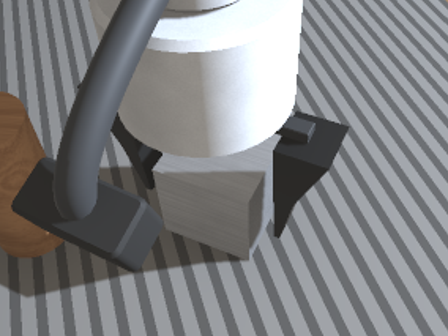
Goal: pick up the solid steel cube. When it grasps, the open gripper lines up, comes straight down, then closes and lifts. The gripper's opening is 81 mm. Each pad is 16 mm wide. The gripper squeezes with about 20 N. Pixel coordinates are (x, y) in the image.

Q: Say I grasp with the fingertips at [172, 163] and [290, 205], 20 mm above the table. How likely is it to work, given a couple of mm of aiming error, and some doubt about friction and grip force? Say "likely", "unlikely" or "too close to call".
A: likely
